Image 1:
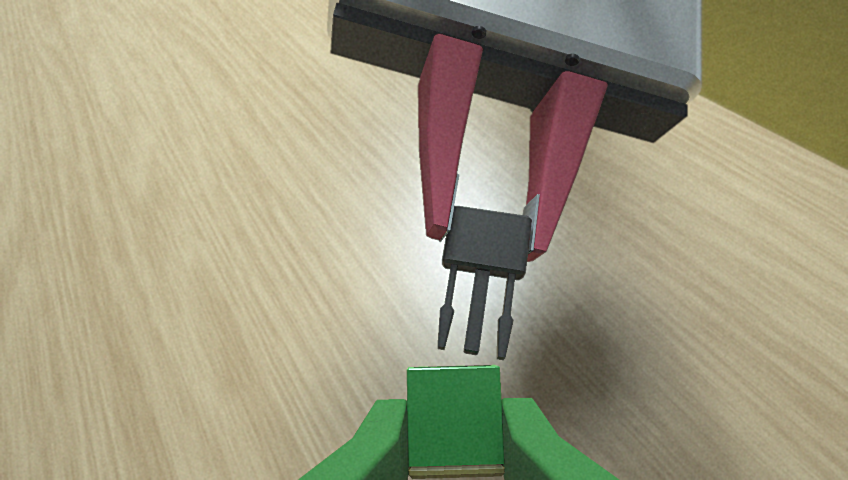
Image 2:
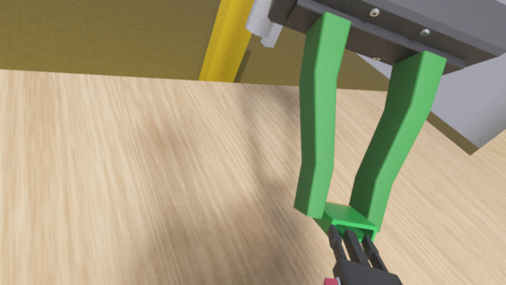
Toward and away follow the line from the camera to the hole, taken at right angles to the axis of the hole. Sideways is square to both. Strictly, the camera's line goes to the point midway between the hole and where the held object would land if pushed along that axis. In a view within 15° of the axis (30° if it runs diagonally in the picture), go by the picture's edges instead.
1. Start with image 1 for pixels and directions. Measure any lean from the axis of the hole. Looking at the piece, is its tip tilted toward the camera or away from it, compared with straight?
toward

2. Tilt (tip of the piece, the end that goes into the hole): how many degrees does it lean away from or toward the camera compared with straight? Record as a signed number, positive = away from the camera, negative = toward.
-11°

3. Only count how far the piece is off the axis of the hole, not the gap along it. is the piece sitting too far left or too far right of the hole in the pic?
too far right

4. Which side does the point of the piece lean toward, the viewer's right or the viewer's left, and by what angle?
The viewer's left, 11°

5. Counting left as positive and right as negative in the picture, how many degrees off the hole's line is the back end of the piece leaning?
-11°
